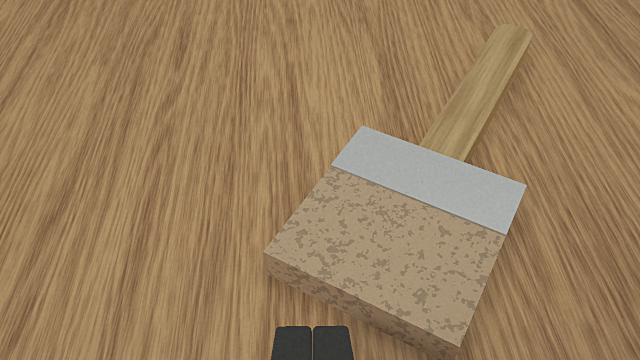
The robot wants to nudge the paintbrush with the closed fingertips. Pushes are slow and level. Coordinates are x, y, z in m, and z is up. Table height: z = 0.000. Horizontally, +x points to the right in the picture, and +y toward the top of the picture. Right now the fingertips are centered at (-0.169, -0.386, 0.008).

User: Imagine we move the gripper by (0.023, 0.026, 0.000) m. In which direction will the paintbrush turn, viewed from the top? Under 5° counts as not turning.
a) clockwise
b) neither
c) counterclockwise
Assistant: b

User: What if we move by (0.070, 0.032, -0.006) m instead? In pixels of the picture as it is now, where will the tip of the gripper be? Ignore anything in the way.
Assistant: (523, 274)
